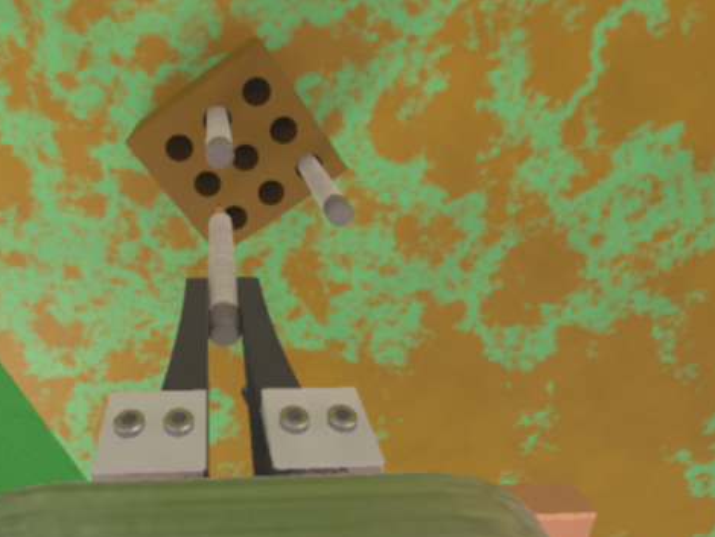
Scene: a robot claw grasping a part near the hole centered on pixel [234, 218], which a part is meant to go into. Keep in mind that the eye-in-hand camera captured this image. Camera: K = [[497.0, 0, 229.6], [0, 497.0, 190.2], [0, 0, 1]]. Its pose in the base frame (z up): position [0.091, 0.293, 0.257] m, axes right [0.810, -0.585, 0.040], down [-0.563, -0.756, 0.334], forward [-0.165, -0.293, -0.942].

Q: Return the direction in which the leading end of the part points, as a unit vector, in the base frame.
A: [0.01, 0.01, -1.00]
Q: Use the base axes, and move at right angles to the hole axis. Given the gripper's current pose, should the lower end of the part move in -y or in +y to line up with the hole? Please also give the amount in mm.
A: 10 mm -y
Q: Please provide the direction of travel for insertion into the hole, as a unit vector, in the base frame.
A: [0.00, 0.00, -1.00]
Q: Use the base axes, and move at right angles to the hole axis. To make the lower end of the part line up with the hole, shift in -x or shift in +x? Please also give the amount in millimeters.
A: 1 mm +x
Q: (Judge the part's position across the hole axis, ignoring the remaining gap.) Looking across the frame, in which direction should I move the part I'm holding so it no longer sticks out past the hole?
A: To the right.
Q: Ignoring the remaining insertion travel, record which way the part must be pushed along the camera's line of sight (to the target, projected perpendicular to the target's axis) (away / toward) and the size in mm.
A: Away, 9 mm
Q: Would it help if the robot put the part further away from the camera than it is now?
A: Yes
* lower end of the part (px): (219, 204)
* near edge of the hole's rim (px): (233, 205)
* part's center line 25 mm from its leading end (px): (220, 227)
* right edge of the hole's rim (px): (247, 216)
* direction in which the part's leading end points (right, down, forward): [-0.03, -0.35, 0.94]
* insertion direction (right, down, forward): [-0.04, -0.33, 0.94]
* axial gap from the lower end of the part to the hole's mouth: 3 mm
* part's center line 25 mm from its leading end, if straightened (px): (221, 227)
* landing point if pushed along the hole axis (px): (219, 201)
